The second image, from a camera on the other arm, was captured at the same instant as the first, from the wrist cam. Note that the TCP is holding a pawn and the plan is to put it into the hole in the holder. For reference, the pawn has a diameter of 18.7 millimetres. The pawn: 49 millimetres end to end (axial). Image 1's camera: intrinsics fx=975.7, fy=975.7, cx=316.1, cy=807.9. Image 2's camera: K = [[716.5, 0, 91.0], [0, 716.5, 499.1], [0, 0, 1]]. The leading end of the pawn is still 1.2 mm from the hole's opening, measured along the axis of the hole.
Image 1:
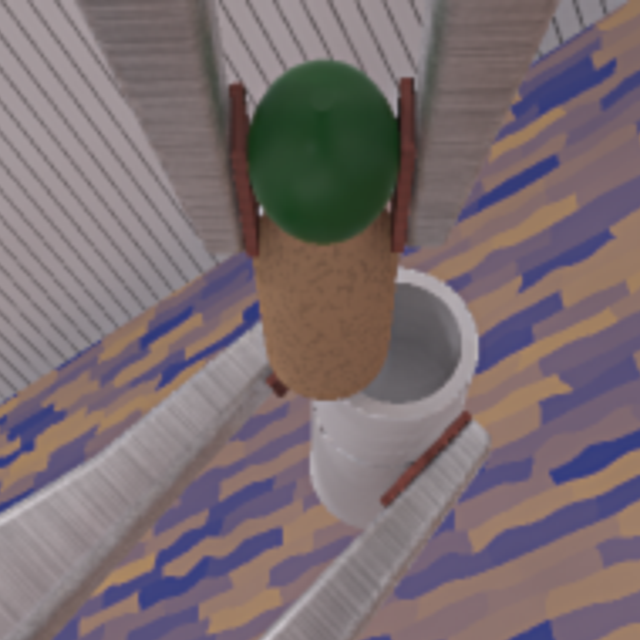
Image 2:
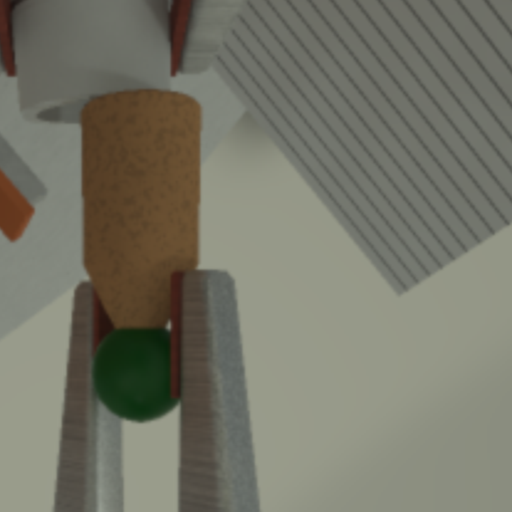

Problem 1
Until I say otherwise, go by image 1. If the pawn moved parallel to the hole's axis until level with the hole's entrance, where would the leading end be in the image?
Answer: (326, 345)
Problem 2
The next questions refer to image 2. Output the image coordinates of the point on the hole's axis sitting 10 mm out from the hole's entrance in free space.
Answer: (99, 177)
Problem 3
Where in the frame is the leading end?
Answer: (140, 108)
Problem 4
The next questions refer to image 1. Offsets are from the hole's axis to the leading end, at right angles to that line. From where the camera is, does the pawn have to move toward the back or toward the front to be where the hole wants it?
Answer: back
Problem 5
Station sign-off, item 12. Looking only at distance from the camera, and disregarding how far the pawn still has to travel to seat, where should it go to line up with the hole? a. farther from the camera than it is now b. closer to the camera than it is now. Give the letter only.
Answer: a
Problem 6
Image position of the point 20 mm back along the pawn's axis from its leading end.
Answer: (325, 264)
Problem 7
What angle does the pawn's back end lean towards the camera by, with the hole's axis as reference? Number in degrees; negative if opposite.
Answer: 7
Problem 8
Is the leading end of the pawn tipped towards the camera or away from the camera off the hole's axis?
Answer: Away
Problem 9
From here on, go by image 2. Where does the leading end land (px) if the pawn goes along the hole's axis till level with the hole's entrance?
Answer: (140, 99)
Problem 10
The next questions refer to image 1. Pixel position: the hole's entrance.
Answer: (396, 342)
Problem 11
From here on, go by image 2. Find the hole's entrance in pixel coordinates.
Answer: (95, 112)
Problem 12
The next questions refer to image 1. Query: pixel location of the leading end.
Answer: (327, 340)
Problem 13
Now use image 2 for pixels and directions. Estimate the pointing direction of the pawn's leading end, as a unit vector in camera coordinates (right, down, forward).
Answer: [-0.02, -0.97, -0.23]
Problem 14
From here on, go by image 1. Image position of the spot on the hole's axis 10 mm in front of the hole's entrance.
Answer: (404, 299)
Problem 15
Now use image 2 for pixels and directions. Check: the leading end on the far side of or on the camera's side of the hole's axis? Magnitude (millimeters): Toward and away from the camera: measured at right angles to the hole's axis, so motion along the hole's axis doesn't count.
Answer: 8 mm to the camera's side
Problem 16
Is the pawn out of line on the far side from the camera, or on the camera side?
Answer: On the camera side, 8 mm.
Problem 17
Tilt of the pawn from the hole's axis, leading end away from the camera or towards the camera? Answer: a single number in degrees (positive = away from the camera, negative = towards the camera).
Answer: 6
